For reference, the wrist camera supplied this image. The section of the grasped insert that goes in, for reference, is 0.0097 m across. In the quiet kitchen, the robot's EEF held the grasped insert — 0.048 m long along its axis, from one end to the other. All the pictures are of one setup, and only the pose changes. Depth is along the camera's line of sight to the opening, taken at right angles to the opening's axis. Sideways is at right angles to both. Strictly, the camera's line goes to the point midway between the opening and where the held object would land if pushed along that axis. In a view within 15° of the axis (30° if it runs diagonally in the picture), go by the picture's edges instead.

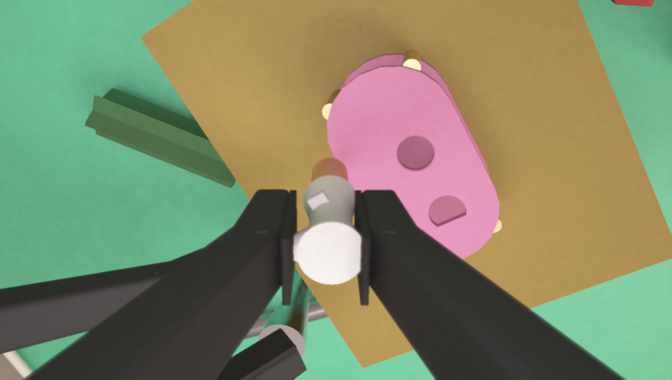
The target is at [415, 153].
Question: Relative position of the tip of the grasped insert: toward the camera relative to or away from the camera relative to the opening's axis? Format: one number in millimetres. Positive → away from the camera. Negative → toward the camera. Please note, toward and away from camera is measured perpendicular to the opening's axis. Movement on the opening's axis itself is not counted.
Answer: 6

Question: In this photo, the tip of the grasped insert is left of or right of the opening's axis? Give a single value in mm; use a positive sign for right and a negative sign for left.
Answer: -22

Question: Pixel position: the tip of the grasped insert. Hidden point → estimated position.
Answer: [329, 174]

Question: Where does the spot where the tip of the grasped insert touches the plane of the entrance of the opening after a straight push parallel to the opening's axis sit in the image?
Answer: [335, 158]

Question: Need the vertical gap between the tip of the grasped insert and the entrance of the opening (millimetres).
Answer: 12 mm

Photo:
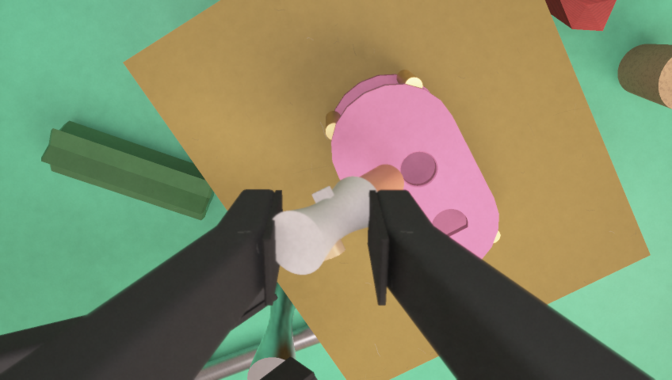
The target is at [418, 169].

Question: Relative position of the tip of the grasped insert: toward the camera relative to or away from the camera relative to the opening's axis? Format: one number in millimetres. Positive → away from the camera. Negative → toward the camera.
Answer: -5

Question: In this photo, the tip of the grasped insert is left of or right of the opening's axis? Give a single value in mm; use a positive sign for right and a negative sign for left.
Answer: -9

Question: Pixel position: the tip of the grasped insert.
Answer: [387, 181]

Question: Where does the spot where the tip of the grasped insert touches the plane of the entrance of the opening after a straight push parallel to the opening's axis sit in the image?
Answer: [382, 167]

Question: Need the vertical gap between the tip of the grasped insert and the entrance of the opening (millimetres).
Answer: 13 mm

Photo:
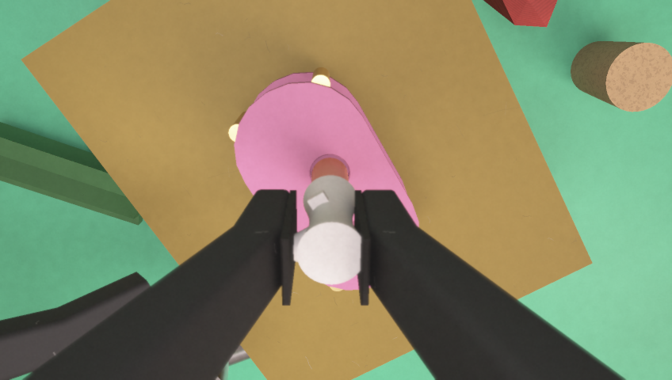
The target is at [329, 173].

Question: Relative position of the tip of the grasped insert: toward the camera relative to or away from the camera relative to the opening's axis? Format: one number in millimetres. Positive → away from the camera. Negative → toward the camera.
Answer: 0

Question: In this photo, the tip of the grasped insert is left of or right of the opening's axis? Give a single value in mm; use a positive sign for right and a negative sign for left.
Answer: 0

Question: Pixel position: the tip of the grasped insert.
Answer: [329, 174]

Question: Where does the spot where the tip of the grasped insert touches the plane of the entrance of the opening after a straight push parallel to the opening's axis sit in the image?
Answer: [329, 173]

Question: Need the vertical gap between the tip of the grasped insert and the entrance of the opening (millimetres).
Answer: 1 mm

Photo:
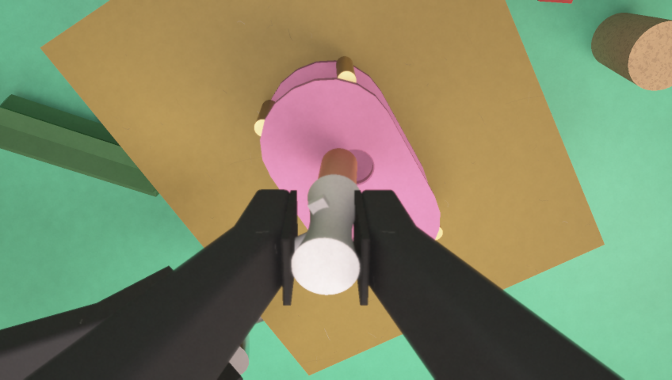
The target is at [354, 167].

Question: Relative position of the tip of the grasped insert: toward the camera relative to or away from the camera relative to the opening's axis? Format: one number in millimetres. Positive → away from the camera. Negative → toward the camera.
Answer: -3

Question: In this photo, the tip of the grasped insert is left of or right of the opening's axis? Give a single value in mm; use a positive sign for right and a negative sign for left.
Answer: -4

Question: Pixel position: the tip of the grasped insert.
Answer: [339, 164]

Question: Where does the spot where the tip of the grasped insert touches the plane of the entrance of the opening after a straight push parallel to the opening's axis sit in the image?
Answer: [339, 159]

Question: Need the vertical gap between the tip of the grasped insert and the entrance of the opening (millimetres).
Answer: 3 mm

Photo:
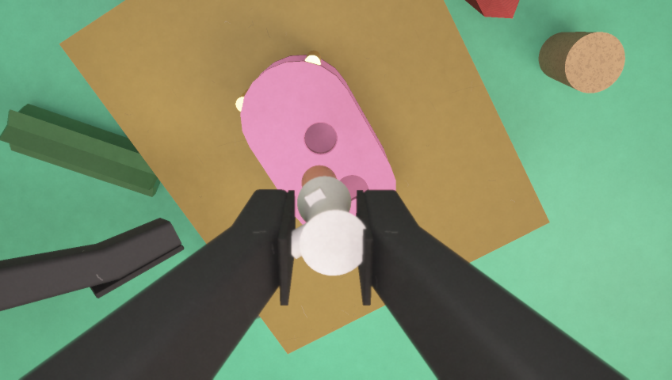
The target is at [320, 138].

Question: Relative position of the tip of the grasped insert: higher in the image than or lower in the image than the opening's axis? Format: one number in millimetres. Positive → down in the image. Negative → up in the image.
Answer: 5

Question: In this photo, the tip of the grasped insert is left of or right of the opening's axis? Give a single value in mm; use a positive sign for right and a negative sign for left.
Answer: 0

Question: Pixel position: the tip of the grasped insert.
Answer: [319, 182]

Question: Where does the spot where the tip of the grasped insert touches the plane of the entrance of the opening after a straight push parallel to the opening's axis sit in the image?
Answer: [320, 152]

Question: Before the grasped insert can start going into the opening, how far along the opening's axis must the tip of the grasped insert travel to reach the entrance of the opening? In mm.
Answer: Unclear when looking along the axis: probably 23 to 41 mm. A side view would settle it.

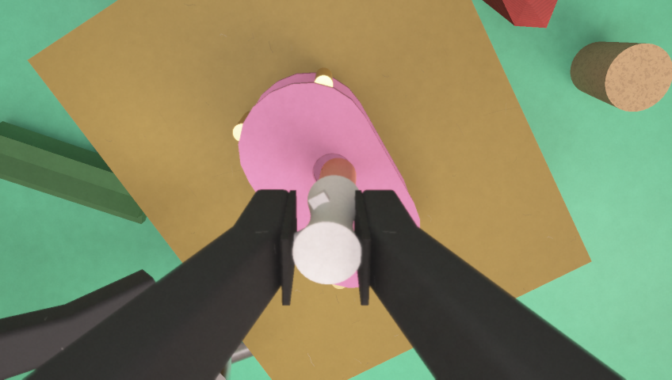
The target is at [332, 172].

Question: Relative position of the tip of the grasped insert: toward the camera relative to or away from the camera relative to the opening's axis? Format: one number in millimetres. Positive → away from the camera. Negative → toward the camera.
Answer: 0

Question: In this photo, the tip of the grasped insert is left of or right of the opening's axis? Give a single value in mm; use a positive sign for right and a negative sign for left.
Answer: 2

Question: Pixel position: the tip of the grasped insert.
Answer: [338, 174]

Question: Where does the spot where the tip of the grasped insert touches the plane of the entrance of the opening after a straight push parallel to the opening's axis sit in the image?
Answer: [338, 171]

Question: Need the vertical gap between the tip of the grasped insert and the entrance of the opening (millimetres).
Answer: 3 mm

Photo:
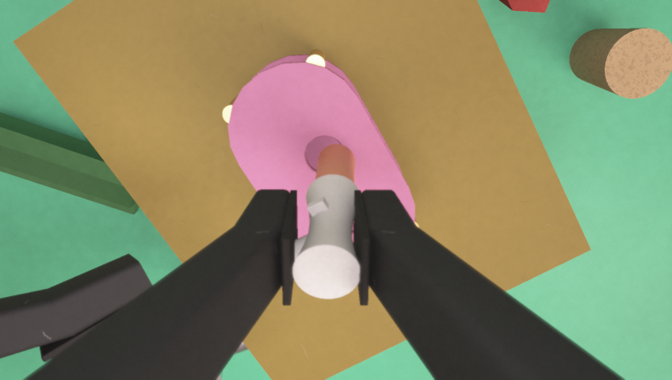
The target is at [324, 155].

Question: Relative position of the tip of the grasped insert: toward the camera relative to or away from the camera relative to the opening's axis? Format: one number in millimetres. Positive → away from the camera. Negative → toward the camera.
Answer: 1

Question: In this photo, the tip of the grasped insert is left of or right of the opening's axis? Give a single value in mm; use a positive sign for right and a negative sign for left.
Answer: 3

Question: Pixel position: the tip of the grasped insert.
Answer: [336, 159]

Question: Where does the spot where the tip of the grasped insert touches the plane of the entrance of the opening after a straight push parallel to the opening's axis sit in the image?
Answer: [336, 158]

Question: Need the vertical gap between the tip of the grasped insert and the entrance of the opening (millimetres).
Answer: 1 mm

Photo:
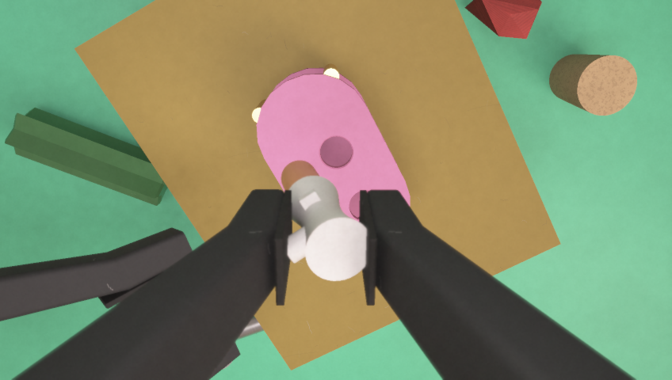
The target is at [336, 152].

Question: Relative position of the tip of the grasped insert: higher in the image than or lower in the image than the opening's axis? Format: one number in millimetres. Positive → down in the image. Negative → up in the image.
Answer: 0

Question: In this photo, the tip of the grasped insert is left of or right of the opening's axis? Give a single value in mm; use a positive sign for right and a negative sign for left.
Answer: -11

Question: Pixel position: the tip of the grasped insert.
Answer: [298, 177]

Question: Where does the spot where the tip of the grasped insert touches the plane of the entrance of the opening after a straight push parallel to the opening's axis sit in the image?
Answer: [302, 152]

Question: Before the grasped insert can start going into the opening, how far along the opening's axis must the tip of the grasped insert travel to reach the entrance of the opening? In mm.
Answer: Unclear when looking along the axis: probably 20 to 38 mm. A side view would settle it.
